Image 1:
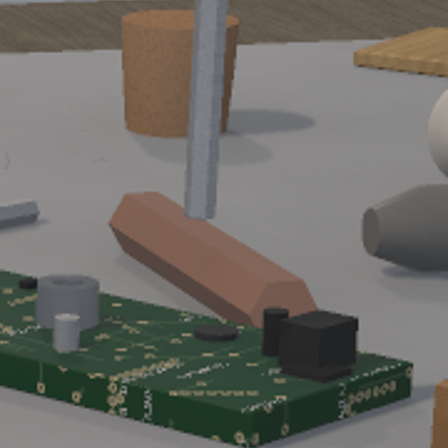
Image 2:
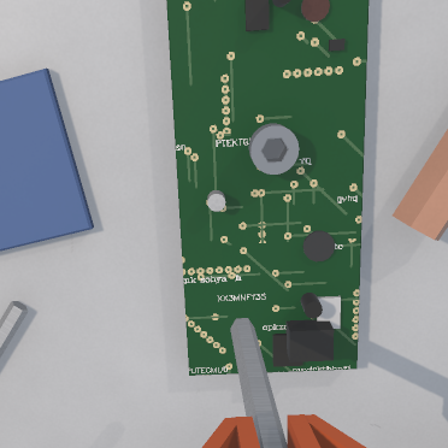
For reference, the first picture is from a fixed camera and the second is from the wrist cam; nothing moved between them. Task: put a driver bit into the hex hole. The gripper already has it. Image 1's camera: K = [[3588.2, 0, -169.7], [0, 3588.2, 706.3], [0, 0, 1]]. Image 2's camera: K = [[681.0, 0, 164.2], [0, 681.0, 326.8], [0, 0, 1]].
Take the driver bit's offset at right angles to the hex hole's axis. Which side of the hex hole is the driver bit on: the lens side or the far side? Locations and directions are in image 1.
the lens side
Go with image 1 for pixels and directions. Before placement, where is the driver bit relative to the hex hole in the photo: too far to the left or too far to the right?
It's too far to the right.
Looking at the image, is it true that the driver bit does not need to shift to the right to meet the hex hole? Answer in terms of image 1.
Yes
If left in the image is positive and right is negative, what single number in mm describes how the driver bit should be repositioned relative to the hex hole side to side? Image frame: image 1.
+22 mm
